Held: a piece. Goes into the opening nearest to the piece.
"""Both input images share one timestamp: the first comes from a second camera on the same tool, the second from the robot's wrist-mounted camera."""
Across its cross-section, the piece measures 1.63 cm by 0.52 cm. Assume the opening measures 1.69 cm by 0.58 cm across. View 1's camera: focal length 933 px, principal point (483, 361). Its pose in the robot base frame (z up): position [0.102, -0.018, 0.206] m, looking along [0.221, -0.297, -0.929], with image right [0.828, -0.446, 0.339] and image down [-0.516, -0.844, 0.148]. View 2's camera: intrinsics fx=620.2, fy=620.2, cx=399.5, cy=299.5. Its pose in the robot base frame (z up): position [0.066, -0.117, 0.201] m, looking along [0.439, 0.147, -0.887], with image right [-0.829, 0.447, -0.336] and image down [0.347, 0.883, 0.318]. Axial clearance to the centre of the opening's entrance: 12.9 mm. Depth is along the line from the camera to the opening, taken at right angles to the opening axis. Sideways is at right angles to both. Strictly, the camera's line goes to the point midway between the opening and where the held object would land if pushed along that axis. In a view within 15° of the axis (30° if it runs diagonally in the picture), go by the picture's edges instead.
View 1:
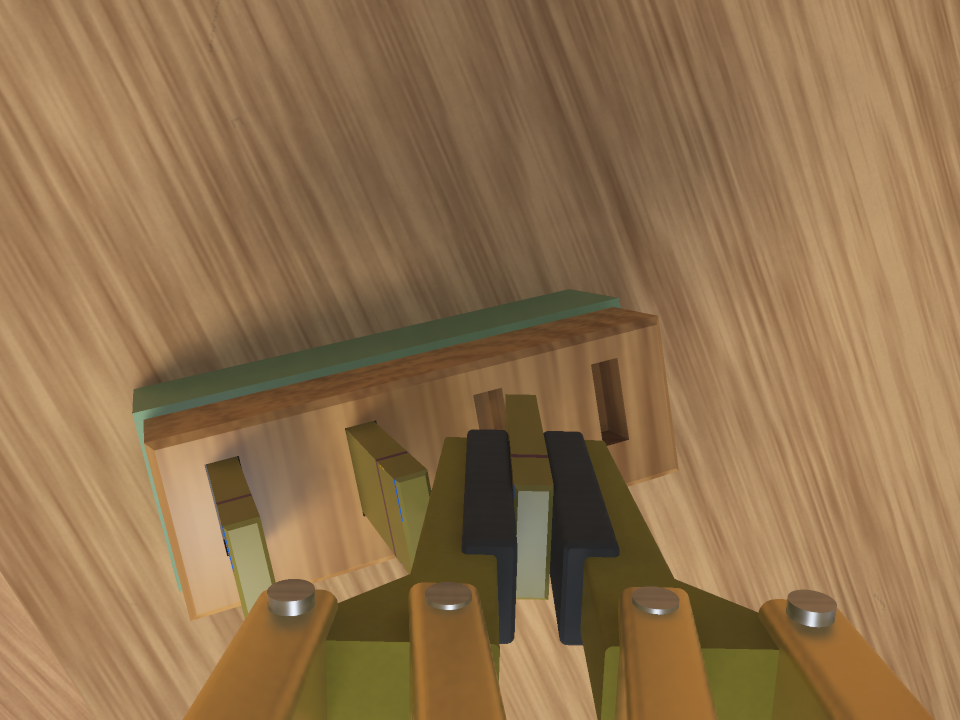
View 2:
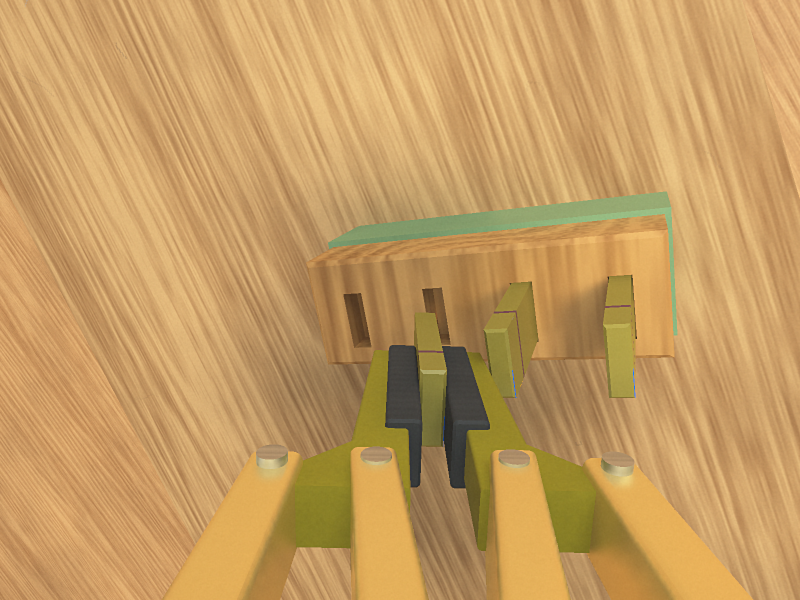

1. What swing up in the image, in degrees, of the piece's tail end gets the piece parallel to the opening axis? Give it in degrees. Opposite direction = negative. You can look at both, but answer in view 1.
15
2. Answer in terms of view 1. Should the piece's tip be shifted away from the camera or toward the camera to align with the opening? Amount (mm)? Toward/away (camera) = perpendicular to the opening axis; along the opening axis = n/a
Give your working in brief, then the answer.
View 1: tip at (519, 438), opening at (495, 434)
View 2: tip at (423, 342), opening at (436, 317)
Let g be the gap along the axis, d the offset away from view 1's camera, and s the offset downward in view 1
s ≈ -1.6 mm
In view 1 it looks 3.9 mm out along the axis: 0.41 g + 0.91 d + 0.01 s = 3.9
In view 2 it looks 1.6 mm across the axis (right is positive): -1.0 d - 0.03 s = 1.6
Solving: g = 13.0 mm, d = -1.6 mm
So: Away, 1.6 mm
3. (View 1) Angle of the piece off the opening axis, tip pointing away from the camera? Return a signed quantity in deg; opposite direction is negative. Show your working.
Tip at (519, 438)
30 mm back along its center line: (527, 506)
If it were straight, that would be at (596, 484)
The difference has a component of 41.6 px toward the camera
At about 6.07 px/mm, that's 41.6 / 6.07 = 6.9 mm
Its tail end leans asin(6.9 / 30) = 13° that way, so its tip points away from the camera
So: 13
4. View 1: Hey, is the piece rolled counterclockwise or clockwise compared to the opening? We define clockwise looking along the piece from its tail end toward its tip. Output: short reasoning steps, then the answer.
Across its tip, its midline runs from (507, 438) to (530, 438)
Matched to the opening, that would run from (507, 440) to (530, 436)
So it's rolled about 11° clockwise
So: Clockwise
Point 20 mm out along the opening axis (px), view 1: (536, 460)
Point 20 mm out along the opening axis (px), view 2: (413, 344)
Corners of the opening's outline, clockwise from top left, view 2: (421, 288), (441, 287), (450, 344), (431, 345)
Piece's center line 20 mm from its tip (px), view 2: (427, 369)
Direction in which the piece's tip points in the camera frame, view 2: [0.00, -0.25, 0.97]
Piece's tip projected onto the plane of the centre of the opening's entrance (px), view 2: (437, 324)
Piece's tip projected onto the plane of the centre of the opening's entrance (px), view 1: (493, 422)
